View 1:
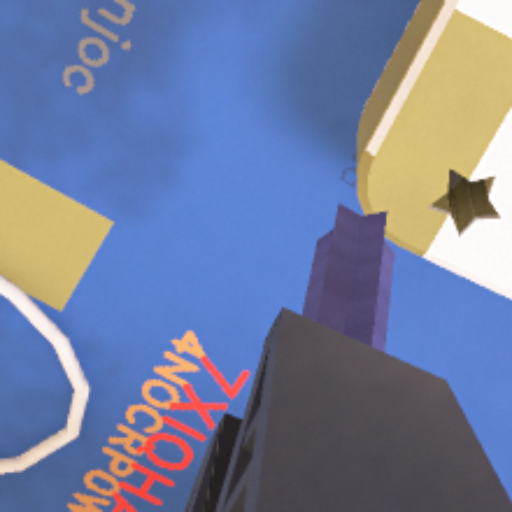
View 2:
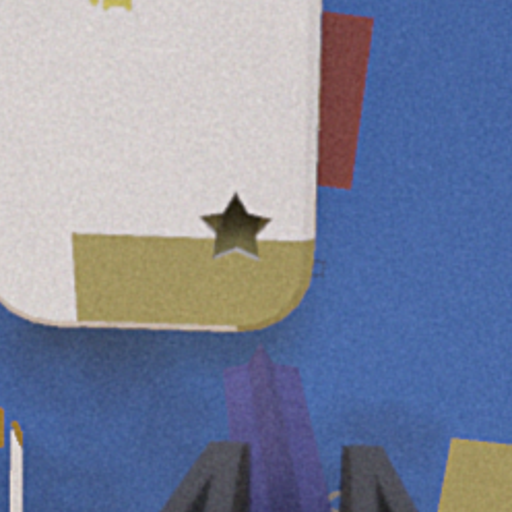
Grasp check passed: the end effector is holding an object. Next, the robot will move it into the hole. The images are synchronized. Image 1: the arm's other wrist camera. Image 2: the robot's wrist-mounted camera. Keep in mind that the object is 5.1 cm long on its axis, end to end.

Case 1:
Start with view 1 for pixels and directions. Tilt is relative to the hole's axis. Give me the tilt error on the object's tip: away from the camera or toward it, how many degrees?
Toward the camera, 6°
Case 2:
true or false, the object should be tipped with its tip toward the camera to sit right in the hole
false
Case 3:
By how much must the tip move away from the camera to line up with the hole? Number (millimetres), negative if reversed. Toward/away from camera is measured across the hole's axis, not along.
3.8
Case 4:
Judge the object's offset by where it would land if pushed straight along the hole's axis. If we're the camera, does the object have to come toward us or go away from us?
away from us
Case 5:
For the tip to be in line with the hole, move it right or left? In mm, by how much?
Right, 13.9 mm
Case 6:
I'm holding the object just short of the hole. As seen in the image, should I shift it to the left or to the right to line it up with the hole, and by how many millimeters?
To the right, 13.9 mm
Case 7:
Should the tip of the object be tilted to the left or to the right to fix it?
The tip should be tilted to the left.
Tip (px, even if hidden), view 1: [358, 233]
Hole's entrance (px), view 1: [466, 201]
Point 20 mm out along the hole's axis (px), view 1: [479, 265]
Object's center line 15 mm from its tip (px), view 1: [347, 302]
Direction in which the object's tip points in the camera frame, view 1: [0.05, -0.53, 0.85]
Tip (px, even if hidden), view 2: [260, 377]
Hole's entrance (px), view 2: [235, 229]
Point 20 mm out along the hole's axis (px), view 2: [222, 282]
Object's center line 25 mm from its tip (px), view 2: [277, 479]
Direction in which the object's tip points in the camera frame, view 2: [-0.15, -0.44, 0.89]
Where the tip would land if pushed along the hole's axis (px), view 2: [267, 327]
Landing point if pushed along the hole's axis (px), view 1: [359, 183]
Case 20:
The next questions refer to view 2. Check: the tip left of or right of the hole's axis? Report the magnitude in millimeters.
Right, 6.5 mm
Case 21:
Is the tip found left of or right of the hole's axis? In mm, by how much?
Right, 6.5 mm
